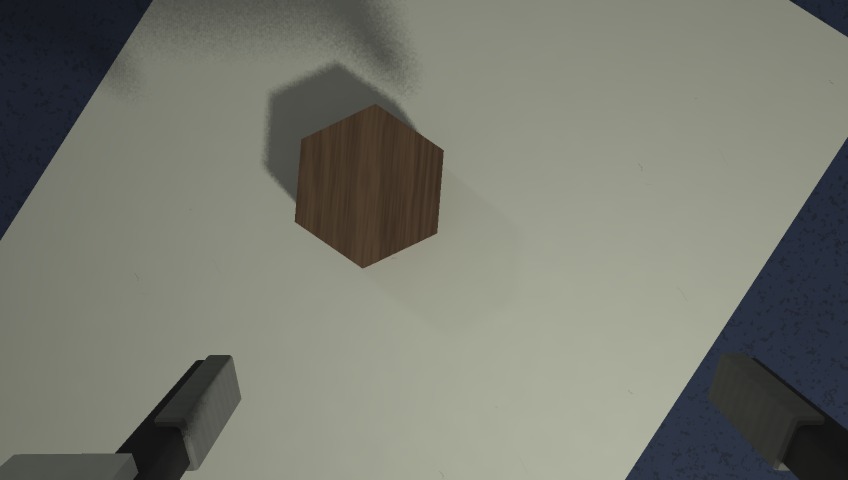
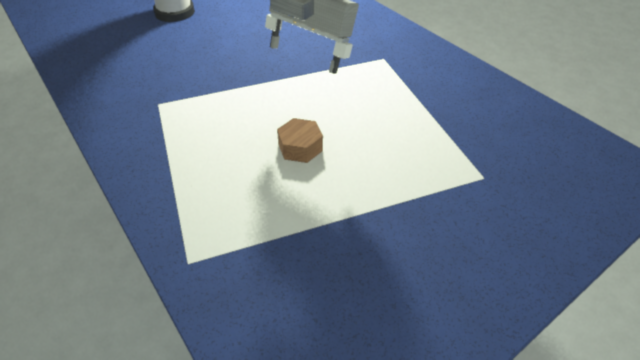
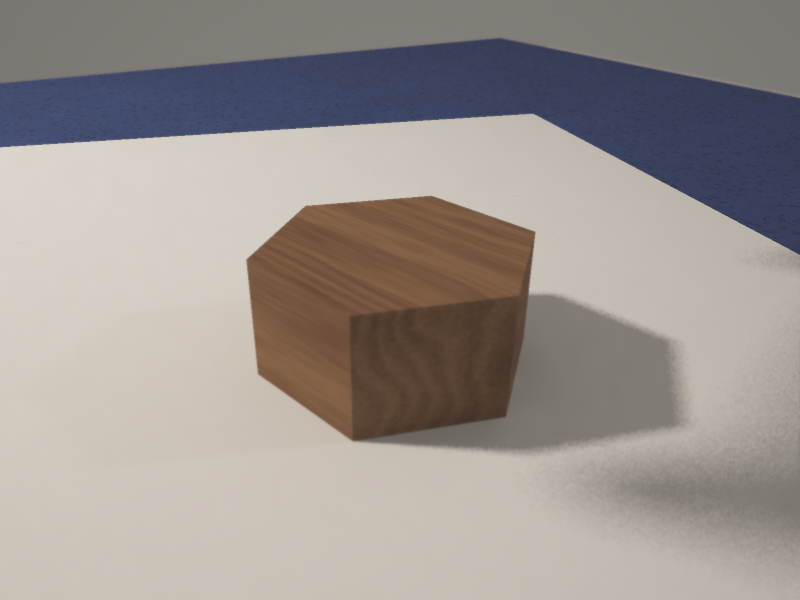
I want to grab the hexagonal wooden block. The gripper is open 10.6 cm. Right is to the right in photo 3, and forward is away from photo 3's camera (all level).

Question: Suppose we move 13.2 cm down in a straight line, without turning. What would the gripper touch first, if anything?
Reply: The table
